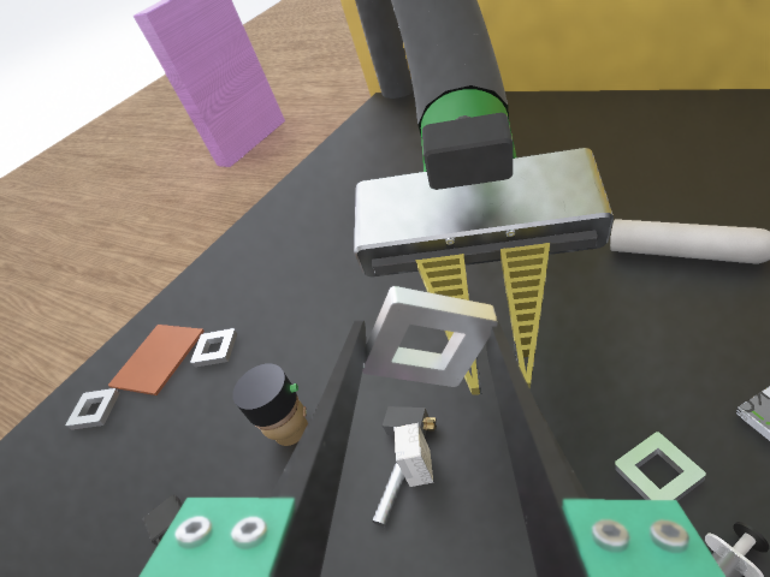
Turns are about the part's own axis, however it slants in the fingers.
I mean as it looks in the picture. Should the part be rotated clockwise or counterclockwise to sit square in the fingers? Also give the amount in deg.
20° counterclockwise
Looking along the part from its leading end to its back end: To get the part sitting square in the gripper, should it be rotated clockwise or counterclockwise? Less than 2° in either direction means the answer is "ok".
clockwise
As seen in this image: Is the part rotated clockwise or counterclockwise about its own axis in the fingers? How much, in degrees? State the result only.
20° clockwise
